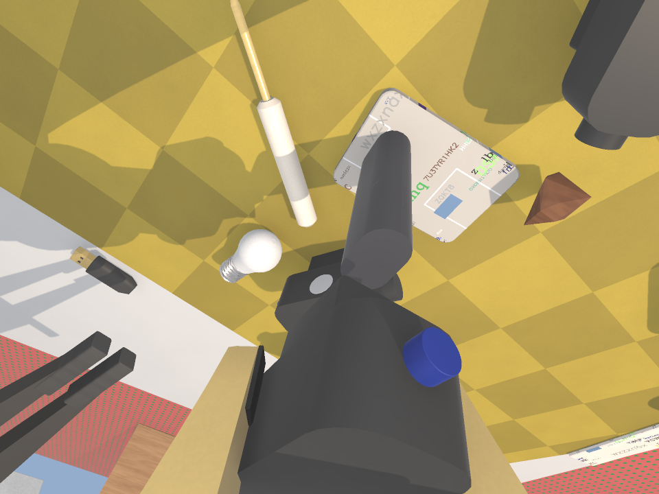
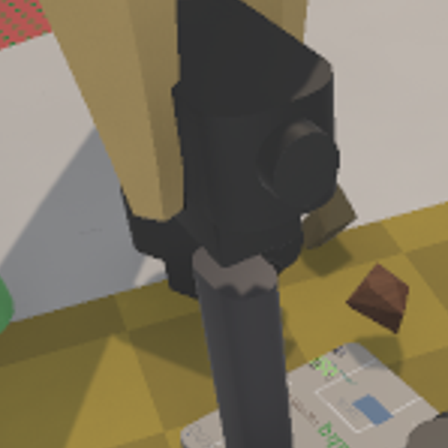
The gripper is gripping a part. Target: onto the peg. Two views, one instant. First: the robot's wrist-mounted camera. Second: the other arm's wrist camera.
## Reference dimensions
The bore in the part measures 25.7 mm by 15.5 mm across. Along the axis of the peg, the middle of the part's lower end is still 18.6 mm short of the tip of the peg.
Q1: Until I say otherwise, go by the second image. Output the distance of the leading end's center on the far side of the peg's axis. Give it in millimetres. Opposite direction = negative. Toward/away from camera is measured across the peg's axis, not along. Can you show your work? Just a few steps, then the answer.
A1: The second image: leading end at (230, 219), peg at (233, 268)
The first image: leading end at (344, 321), peg at (374, 261)
Let g be the gap along the axis, d the offset away from the second image's camera, and s the offset to the right in the second image
s ≈ 0.8 mm
In the second image it looks 10.2 mm out along the axis: 0.81 g + 0.59 d = 10.2
In the first image it looks 16.5 mm out along the axis: 0.67 g - 0.42 d + 0.61 s = 16.5
Solving: g = 18.7 mm, d = -8.3 mm
Answer: -8.3
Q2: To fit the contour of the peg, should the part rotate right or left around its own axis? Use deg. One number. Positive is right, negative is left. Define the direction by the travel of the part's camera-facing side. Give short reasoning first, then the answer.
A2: Across its leading end, its midline runs from (191, 235) to (269, 203)
Matched to the peg, that would run from (192, 237) to (268, 202)
So it's rolled about 3° left
Answer: 3
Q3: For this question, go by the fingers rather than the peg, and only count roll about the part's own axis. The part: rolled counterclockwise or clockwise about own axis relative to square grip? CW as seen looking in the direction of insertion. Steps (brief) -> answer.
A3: Across its leading end, its midline runs from (191, 235) to (269, 203)
Square in the fingers, that would run from (206, 244) to (254, 195)
So it's rolled about 30° clockwise
Answer: clockwise
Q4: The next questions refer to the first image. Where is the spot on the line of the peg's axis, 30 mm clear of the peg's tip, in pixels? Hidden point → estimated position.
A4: (365, 350)
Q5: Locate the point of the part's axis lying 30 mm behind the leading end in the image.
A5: (323, 443)
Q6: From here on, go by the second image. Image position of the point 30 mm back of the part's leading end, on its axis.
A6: (212, 83)
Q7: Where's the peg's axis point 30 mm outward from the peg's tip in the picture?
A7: (217, 151)
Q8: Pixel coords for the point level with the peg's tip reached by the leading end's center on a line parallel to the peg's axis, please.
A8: (240, 289)
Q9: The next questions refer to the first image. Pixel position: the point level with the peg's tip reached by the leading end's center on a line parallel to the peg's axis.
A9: (352, 272)
